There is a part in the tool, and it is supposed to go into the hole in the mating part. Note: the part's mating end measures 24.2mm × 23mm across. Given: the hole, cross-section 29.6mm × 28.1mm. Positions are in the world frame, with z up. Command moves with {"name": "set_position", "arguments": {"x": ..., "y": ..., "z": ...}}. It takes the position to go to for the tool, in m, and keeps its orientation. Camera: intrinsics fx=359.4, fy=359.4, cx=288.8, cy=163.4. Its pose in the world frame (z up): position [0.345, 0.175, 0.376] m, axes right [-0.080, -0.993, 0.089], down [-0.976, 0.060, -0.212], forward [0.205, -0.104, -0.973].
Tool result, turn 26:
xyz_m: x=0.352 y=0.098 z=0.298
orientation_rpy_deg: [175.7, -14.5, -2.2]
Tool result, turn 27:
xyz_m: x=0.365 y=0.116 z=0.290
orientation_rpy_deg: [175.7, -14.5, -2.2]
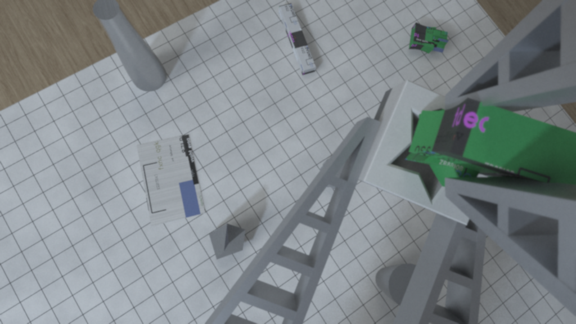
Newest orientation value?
[175.7, -14.5, -2.2]
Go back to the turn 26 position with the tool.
{"name": "set_position", "arguments": {"x": 0.352, "y": 0.098, "z": 0.298}}
